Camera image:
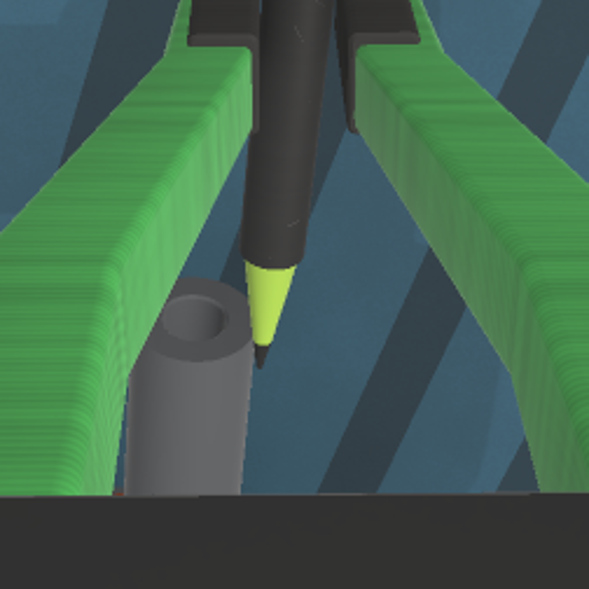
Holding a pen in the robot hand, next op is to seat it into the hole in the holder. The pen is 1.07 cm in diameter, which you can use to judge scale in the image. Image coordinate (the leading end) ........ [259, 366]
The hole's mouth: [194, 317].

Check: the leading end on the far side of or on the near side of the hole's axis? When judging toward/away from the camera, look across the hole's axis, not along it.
Near side

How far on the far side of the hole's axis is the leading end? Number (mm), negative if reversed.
-14.8
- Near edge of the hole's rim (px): [191, 339]
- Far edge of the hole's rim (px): [197, 296]
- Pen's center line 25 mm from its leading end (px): [272, 245]
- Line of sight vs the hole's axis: 49.9°
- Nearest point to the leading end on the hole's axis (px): [195, 303]
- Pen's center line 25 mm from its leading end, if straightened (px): [271, 245]
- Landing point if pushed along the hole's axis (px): [258, 381]
